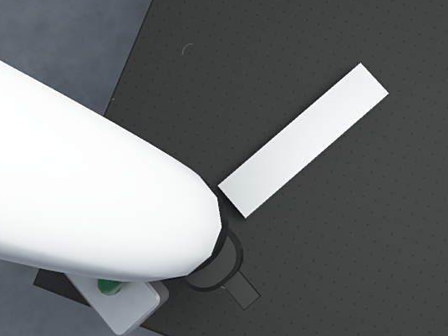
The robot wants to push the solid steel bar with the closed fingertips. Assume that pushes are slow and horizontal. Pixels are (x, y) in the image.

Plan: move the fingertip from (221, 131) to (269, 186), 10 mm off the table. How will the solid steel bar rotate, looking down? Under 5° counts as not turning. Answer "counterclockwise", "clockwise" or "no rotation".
counterclockwise
